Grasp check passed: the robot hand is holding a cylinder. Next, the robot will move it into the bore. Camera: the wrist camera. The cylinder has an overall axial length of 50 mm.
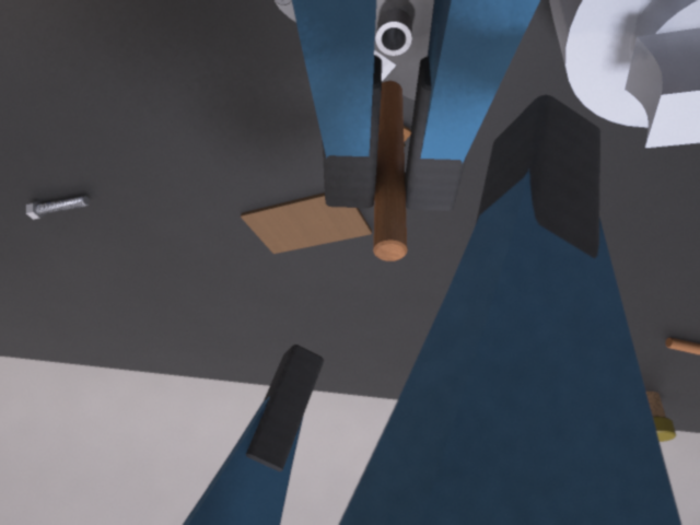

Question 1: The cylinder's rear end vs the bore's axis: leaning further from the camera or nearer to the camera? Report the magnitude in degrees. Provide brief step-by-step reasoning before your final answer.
If it were straight, the cylinder would be seen about 36° from end-on
It's seen about 36° from end-on
Its rear end leans 36 - 36 = 0°
Final answer: 0°
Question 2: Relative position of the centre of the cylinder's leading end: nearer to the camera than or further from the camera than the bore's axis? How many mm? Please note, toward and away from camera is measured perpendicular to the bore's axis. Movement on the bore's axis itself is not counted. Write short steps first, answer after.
Tip at x=389, y=90, bore at x=393, y=39
Gap along the axis ≈ 20.0 mm
Pushed straight in, it lands at x=393, y=45
Its miss has a component of 6.0 px further from the camera
Scale that way ≈ 3.5 px/mm
Offset = 6.0 / 3.5 = 1.7 mm
Final answer: Further, 1.7 mm
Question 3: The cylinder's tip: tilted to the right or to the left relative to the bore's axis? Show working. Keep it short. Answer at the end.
Tip at x=389, y=90
30 mm back along its center line: x=389, y=177
If it were straight, that would be at x=382, y=177
The difference has a component of 7.7 px to the right
At about 4.72 px/mm, that's 7.7 / 4.72 = 1.6 mm
Its rear end leans asin(1.6 / 30) = 3° that way, so its tip points to the left
Final answer: Left
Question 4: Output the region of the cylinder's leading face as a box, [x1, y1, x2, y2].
[378, 81, 400, 99]
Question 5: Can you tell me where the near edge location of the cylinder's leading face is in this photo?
x=390, y=81
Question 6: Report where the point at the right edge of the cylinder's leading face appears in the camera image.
x=400, y=91
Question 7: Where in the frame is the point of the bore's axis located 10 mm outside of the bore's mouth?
x=391, y=60
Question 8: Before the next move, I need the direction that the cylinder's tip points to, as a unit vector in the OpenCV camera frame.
[0.04, -0.81, 0.58]
